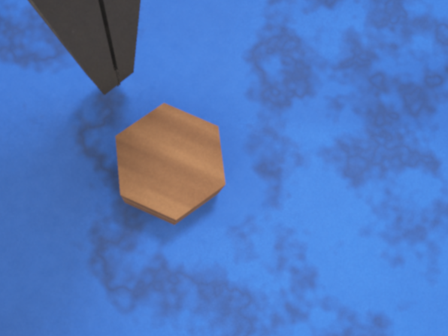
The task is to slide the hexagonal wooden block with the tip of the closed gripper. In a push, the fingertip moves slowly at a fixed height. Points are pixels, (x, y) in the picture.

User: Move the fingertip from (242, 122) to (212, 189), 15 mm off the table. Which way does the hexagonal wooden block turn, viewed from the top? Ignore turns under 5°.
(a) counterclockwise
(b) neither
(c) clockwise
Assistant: c
